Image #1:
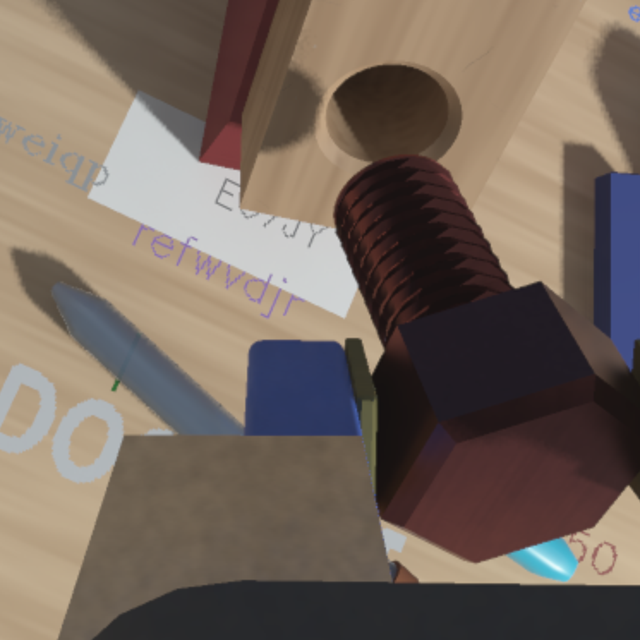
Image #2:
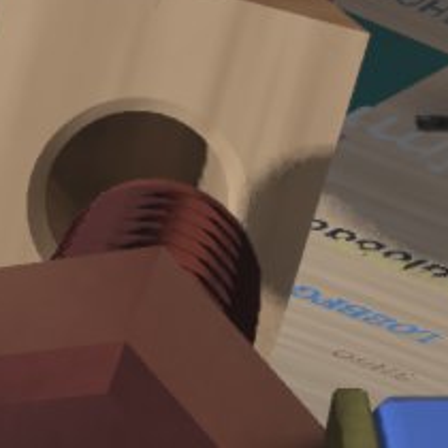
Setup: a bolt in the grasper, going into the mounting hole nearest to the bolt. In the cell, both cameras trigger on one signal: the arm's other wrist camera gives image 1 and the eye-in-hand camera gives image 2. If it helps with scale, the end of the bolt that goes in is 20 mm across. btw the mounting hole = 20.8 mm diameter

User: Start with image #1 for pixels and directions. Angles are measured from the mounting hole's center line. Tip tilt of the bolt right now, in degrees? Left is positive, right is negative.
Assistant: +13°
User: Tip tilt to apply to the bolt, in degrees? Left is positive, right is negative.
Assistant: -13°
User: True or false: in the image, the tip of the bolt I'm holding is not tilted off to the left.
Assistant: False
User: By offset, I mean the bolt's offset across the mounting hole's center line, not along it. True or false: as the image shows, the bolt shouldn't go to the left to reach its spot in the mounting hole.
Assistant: True
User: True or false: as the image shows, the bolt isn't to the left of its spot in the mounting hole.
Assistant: False
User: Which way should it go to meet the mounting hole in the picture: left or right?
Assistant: Right
